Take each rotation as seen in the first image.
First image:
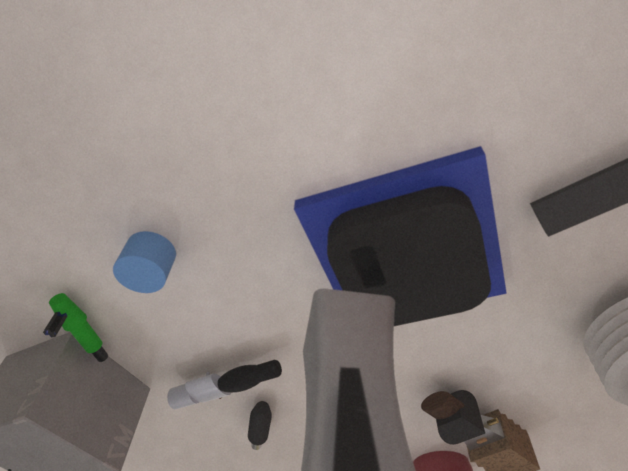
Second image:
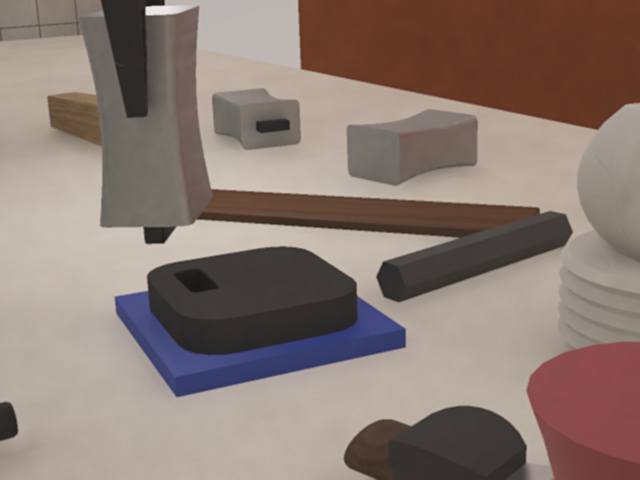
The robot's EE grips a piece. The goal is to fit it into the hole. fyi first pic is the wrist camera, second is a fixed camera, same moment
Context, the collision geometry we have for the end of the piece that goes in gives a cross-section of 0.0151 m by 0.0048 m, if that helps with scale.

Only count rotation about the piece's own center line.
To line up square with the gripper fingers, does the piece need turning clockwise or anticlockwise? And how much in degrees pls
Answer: anticlockwise, 6.8 degrees
